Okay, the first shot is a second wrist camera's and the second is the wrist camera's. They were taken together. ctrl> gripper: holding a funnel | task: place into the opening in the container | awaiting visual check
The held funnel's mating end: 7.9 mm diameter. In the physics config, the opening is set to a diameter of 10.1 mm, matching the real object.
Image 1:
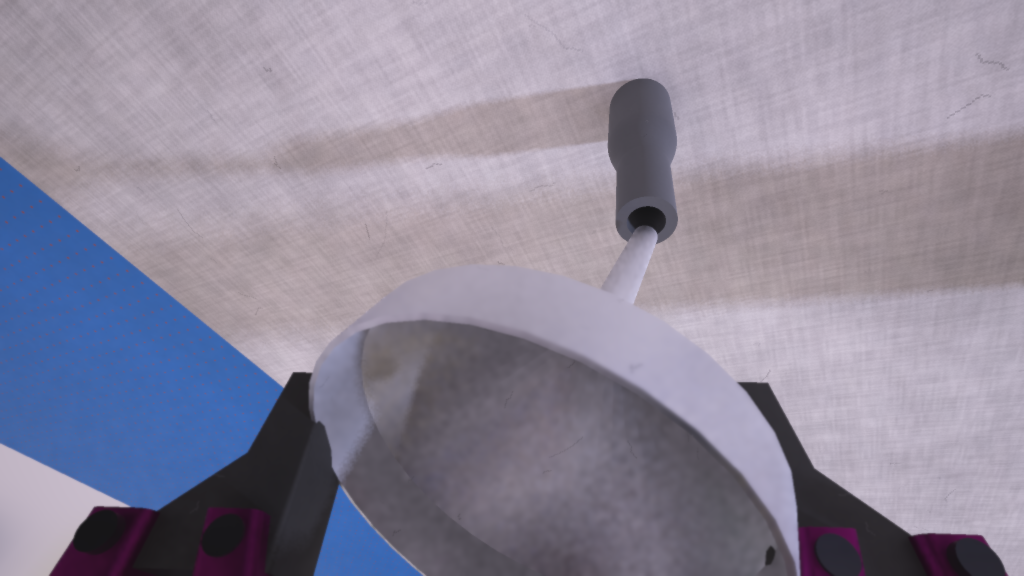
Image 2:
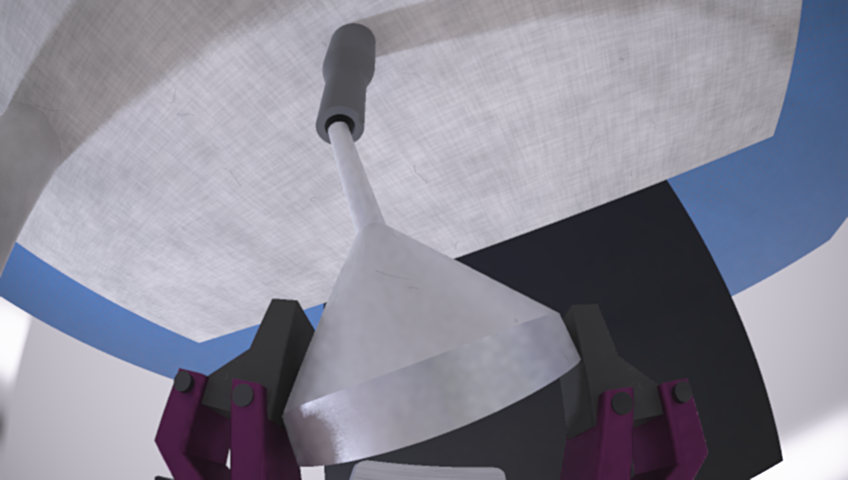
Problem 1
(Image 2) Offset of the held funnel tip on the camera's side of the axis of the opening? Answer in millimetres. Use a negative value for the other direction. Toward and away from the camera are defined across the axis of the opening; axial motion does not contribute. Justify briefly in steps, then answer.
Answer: Image 2: tip at (338, 129), opening at (339, 126)
Image 1: tip at (645, 236), opening at (646, 222)
Let g be the gap along the axis, d the offset away from image 2's camera, and s the offset to the right in image 2
s ≈ -0.5 mm
In image 2 it looks 0.9 mm out along the axis: 0.58 g + 0.82 d = 0.9
In image 1 it looks 3.7 mm out along the axis: 0.58 g - 0.71 d - 0.4 s = 3.7
Solving: g = 4.0 mm, d = -1.7 mm
So: +1.7
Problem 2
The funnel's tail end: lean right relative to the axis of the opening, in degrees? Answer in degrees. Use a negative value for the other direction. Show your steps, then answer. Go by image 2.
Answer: Tip at (338, 129)
50 mm back along its center line: (386, 273)
If it were straight, that would be at (324, 267)
The difference has a component of 64.6 px right
At about 4.41 px/mm, that's 64.6 / 4.41 = 14.6 mm
Its tail end leans asin(14.6 / 50) = 17° that way, so its tip points left
So: +17
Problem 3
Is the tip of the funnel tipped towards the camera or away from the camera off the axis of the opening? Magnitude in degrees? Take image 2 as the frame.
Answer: 5° towards
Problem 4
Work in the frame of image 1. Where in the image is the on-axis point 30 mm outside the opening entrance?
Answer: (650, 301)
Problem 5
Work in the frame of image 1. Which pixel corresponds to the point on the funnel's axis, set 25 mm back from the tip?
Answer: (622, 283)
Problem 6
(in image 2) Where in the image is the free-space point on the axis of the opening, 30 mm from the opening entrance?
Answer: (332, 193)
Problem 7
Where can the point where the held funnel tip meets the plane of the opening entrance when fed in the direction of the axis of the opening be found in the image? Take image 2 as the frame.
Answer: (339, 122)
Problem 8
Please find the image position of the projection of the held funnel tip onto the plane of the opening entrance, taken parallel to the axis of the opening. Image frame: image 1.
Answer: (644, 227)
